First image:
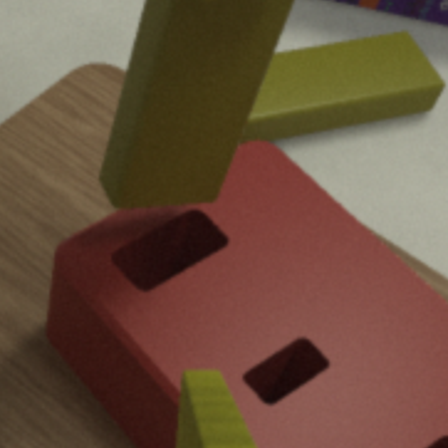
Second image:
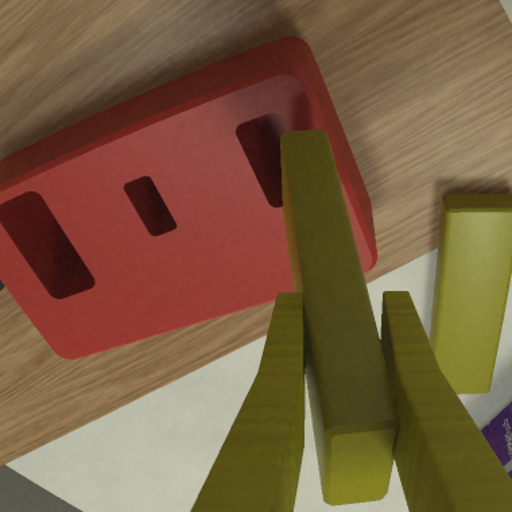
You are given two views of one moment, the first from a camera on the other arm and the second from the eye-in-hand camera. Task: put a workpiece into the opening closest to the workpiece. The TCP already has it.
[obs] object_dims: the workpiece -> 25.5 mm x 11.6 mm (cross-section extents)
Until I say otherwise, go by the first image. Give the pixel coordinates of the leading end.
(157, 191)
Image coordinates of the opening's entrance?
(170, 248)
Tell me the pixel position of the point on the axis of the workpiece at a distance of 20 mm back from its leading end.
(181, 116)
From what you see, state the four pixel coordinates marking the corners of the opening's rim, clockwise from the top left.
(106, 255), (196, 205), (233, 242), (142, 295)
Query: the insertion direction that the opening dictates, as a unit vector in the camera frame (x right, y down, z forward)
[-0.06, 0.52, 0.85]
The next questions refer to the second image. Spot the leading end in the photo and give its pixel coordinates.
(304, 171)
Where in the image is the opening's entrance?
(274, 161)
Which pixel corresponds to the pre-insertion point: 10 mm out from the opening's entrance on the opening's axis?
(272, 178)
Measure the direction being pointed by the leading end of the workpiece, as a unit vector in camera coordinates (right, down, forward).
[-0.11, -0.69, 0.71]
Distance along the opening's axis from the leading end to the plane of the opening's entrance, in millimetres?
10.9 mm
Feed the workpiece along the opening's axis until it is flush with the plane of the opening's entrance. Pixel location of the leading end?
(305, 153)
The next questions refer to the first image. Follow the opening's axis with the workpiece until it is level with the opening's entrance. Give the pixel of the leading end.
(149, 223)
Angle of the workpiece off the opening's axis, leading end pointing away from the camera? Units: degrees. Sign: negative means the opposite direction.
-10.5
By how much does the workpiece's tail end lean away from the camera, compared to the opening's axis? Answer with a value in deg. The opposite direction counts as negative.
10.5
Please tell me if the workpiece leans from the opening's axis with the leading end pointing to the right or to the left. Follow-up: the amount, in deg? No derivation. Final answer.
Left, 3.2°
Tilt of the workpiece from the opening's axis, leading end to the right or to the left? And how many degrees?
Left, 3.2°
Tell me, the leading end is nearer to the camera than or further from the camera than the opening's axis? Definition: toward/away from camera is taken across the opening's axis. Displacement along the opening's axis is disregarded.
Further
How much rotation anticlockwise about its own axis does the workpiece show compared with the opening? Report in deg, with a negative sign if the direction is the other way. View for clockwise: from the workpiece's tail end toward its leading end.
-20.2
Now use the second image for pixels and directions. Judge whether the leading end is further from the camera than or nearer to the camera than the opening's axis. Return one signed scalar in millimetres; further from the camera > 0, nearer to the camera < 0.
-3.3
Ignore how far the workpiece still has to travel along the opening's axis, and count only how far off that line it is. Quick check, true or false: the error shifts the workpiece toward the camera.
True
